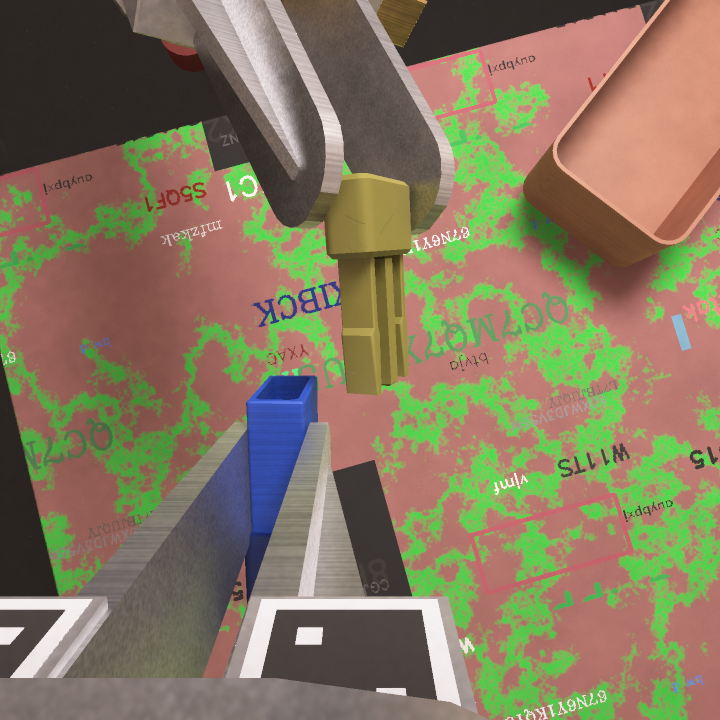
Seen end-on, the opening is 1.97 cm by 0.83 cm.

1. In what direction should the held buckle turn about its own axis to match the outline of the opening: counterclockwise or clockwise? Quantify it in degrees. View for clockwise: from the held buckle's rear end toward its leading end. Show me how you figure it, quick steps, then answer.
Across its leading end, its midline runs from [364, 382] to [394, 384]
Matched to the opening, that would run from [362, 384] to [395, 382]
So it's rolled about 24° clockwise
Final answer: 24° counterclockwise
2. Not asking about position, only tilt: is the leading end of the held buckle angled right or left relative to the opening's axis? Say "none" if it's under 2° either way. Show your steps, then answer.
Leading end at [379, 383]
30 mm back along its center line: [370, 233]
If it were straight, that would be at [380, 232]
The difference has a component of 9.7 px left
At about 5.16 px/mm, that's 9.7 / 5.16 = 1.9 mm
Its rear end leans asin(1.9 / 30) = 4° that way, so its leading end points right
Final answer: Right
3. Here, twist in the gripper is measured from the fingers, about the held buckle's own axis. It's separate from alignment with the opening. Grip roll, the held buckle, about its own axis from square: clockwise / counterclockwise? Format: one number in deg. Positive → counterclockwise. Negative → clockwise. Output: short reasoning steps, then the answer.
Across its leading end, its midline runs from [364, 382] to [394, 384]
Square in the fingers, that would run from [369, 380] to [389, 386]
So it's rolled about 29° counterclockwise
Final answer: 29
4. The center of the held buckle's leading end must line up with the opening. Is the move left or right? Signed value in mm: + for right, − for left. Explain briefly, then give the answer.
Leading end at [379, 383], opening at [284, 387]
Gap along the axis ≈ 1.0 mm
Pushed straight in, it lands at [379, 388]
Its miss has a component of 94.3 px right
Scale that way ≈ 4.87 px/mm
Offset = 94.3 / 4.87 = 19.4 mm
Final answer: -19.4
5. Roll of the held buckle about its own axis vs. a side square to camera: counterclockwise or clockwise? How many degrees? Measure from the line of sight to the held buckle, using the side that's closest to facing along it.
24° clockwise
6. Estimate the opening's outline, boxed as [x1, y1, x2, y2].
[254, 376, 310, 399]
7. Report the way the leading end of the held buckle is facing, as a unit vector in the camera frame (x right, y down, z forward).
[0.06, 0.98, 0.20]
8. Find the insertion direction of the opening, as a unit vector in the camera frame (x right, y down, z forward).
[0.00, 0.98, 0.19]
